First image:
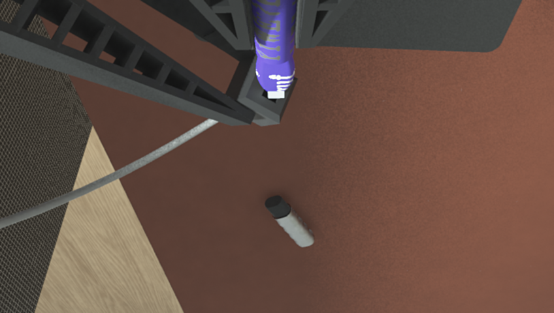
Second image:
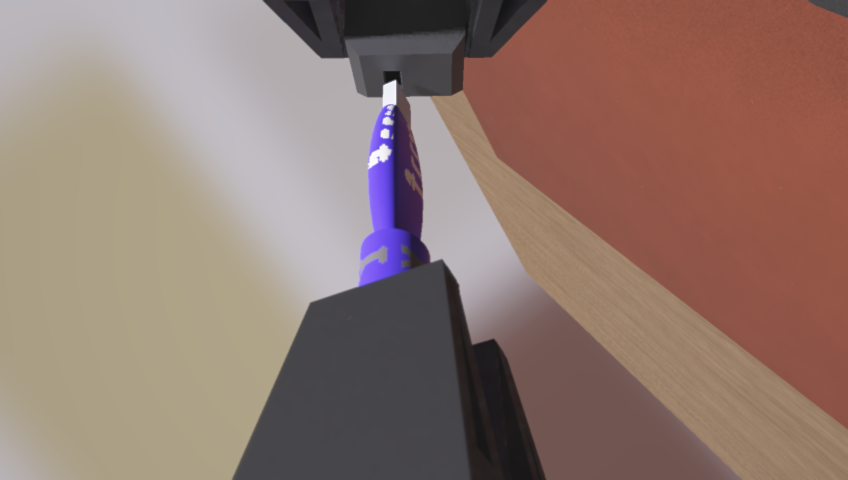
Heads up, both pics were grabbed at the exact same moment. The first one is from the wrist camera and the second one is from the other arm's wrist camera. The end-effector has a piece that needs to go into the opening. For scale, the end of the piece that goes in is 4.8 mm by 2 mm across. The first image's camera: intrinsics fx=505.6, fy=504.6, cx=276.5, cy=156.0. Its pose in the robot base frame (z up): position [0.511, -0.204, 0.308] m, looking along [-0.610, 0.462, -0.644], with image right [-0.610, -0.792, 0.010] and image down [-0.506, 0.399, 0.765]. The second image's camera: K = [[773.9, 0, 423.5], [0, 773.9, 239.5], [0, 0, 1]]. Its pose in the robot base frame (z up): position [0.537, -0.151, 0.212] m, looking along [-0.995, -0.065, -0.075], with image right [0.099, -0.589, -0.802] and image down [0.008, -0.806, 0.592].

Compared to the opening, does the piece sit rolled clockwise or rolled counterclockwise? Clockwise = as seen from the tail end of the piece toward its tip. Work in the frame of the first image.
Counterclockwise
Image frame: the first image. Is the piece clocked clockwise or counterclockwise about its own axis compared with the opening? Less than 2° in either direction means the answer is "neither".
Counterclockwise
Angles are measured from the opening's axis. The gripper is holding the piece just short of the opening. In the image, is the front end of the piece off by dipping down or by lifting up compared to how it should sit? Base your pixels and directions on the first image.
down
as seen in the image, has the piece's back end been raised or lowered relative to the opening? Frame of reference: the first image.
it's been raised.
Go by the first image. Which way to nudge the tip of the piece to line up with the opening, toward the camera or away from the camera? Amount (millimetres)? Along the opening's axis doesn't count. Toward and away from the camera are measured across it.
1 mm toward
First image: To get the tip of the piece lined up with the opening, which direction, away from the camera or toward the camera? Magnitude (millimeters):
1 mm toward
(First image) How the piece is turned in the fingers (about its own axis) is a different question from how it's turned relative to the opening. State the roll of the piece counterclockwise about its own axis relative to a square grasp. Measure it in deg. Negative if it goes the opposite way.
0
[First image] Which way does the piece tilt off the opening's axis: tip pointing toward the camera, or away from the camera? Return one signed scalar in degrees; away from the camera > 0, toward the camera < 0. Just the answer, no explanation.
+22
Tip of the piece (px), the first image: [276, 95]
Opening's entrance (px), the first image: [270, 95]
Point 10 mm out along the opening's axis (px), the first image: [284, 92]
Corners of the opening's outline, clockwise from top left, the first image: [264, 88], [278, 96], [275, 102], [262, 95]
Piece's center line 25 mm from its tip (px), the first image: [275, 62]
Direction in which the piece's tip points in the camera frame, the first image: [0.01, 0.22, 0.97]
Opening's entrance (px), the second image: [393, 80]
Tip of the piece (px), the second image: [397, 94]
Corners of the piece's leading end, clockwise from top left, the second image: [383, 84], [396, 79], [410, 104], [398, 109]
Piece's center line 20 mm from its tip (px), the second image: [396, 186]
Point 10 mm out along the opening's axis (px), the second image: [393, 145]
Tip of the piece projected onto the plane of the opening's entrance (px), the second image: [397, 83]
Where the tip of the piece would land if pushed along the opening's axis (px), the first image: [273, 95]
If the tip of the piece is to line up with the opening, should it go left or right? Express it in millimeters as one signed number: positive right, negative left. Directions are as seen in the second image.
-1
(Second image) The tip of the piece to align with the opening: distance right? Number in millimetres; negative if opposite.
-1
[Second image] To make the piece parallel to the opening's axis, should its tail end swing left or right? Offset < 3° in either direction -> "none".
none
